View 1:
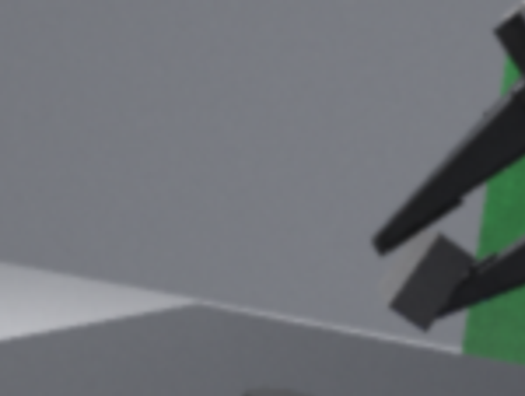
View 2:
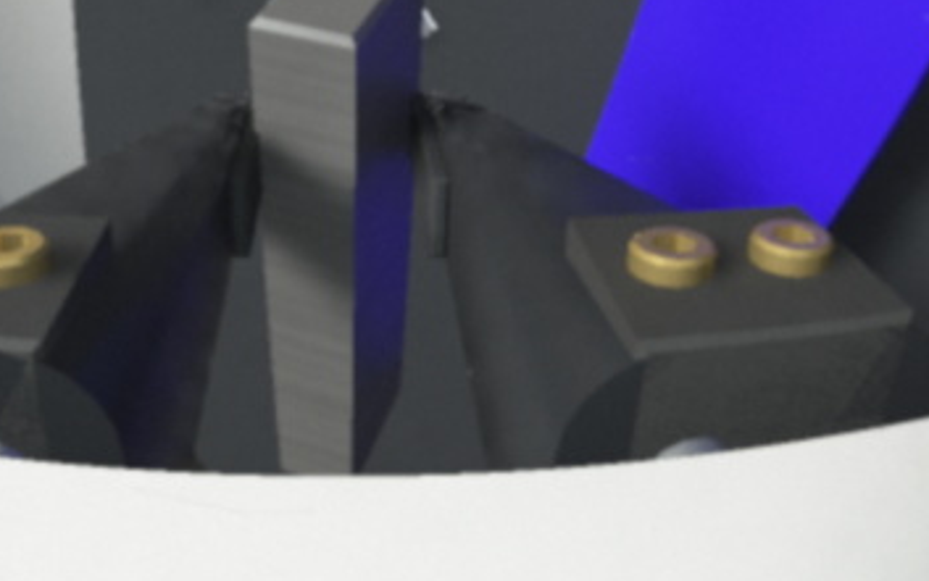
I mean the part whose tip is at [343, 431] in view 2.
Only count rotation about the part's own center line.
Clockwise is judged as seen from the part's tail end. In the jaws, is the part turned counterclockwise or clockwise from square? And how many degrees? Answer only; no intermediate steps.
22° clockwise
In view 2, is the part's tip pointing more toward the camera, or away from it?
Away
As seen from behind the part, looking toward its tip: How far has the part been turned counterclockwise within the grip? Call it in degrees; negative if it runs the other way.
-22
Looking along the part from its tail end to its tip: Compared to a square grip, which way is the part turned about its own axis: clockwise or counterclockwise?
Clockwise
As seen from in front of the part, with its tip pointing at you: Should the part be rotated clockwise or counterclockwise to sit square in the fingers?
Clockwise
